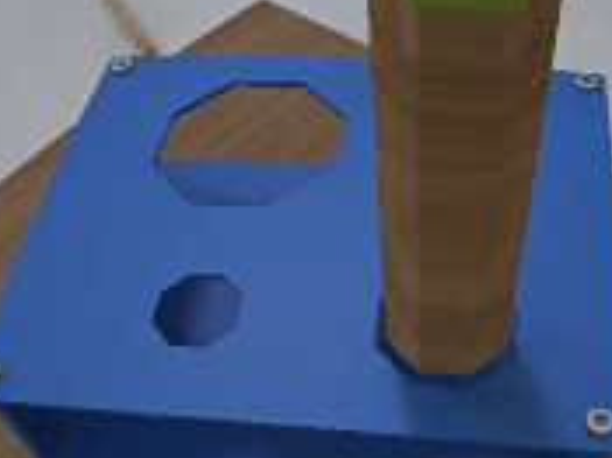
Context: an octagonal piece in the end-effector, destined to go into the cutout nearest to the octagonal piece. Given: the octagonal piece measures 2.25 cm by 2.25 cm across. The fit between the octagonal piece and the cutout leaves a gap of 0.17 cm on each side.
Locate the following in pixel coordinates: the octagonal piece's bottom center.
(447, 322)

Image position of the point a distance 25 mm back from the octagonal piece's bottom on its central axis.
(452, 239)

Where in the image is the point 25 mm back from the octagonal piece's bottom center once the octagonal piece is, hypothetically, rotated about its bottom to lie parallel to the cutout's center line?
(452, 236)

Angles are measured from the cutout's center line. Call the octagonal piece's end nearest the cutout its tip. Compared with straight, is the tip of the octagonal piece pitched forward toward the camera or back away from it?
The tip is pitched back away from the camera.

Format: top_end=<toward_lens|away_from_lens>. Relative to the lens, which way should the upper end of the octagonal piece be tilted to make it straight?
top_end=away_from_lens

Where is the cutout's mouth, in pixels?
(446, 326)

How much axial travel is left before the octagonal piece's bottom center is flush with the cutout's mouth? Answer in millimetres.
4 mm

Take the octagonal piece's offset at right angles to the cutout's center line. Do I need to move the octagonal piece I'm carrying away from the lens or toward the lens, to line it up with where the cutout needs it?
I need to move it away from the lens.

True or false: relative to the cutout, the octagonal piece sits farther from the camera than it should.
False

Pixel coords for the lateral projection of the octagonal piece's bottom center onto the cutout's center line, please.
(447, 314)

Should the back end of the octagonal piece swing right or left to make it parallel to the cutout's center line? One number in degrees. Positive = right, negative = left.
0

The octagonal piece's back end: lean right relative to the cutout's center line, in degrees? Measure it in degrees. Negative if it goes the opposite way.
0

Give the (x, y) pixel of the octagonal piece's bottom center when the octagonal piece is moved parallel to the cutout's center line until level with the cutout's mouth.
(446, 334)

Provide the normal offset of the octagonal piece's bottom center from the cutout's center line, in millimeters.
2
